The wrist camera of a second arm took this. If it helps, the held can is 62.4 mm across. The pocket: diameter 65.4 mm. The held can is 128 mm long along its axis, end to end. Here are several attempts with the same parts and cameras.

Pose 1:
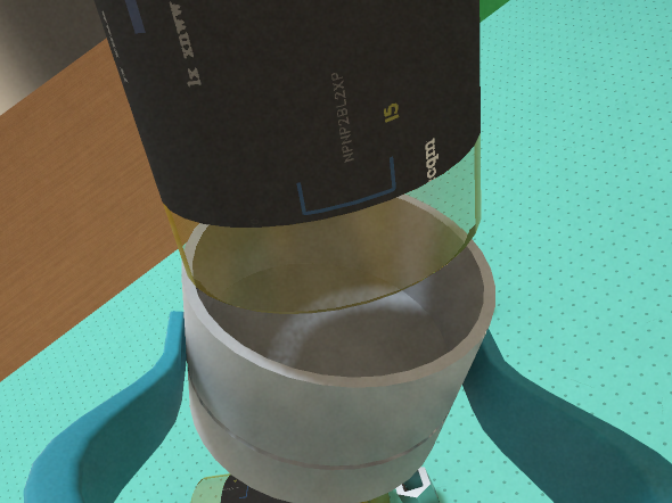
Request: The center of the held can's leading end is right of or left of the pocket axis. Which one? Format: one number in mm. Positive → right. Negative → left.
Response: -3.5

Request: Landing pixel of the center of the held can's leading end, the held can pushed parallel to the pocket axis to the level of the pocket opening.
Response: [320, 267]

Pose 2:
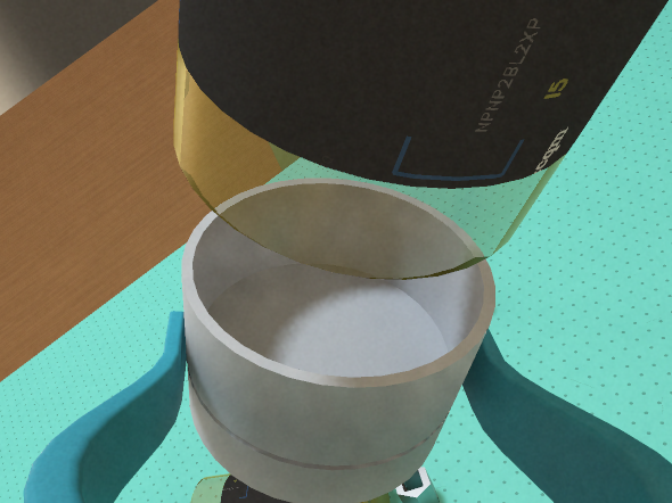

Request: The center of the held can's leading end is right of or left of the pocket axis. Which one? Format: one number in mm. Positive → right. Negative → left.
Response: -1.4

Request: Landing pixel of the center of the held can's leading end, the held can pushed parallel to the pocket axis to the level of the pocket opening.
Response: [325, 292]

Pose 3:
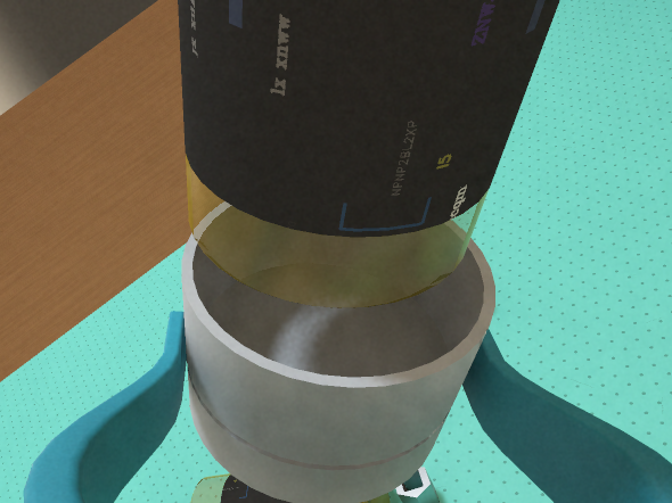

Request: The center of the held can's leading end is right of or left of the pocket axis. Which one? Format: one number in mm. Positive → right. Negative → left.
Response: -4.0

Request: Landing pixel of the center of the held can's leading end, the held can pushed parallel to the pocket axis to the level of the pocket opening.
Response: [321, 243]
